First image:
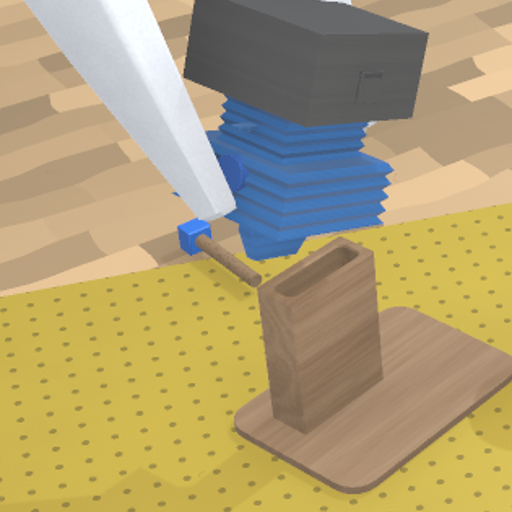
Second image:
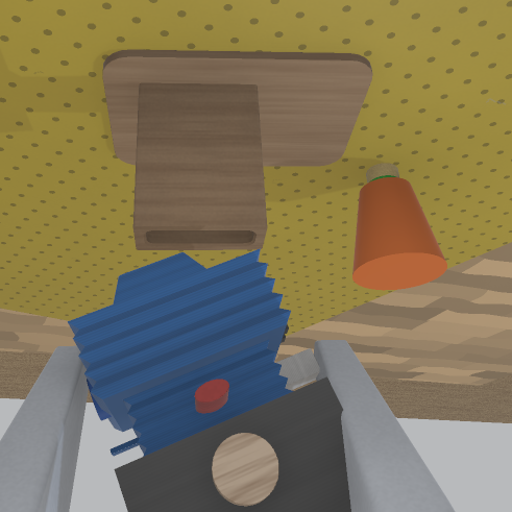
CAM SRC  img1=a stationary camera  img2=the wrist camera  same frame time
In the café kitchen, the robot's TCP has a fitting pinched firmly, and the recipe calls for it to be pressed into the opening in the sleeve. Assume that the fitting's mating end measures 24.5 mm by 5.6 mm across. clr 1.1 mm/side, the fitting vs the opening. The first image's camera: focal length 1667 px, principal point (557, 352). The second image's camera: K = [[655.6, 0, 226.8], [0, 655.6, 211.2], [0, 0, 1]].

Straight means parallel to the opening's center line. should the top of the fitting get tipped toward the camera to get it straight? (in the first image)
yes
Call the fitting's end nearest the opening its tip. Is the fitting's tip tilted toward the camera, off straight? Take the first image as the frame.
Yes.
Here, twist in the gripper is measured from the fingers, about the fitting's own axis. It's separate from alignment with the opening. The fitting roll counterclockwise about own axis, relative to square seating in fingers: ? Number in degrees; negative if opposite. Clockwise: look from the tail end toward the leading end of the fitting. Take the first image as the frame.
0
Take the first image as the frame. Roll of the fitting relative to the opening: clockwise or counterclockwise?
Counterclockwise
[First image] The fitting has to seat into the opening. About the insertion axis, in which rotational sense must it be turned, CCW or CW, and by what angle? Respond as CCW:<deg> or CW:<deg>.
CW:2
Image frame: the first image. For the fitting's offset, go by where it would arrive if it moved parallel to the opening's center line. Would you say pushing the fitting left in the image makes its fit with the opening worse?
Yes
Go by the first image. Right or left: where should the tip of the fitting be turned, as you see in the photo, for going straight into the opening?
right
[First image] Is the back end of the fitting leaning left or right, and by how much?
Right, 16°
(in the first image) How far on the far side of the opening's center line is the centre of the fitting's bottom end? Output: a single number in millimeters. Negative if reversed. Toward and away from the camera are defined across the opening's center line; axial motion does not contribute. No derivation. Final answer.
-5
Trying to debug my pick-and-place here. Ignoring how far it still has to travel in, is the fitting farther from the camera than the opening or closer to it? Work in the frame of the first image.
Closer
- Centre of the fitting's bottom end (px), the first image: (271, 255)
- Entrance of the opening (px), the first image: (316, 270)
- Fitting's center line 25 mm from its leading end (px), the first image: (287, 163)
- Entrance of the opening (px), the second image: (200, 238)
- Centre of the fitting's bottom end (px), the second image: (152, 266)
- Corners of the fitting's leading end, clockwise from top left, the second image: (118, 275), (184, 251), (184, 257), (119, 282)
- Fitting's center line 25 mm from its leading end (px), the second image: (191, 363)
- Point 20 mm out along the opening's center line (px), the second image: (201, 315)
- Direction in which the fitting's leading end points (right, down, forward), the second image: [-0.39, -0.81, 0.43]
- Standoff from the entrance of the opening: 9 mm
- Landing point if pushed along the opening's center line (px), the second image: (152, 231)
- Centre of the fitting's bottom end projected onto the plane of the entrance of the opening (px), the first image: (275, 284)
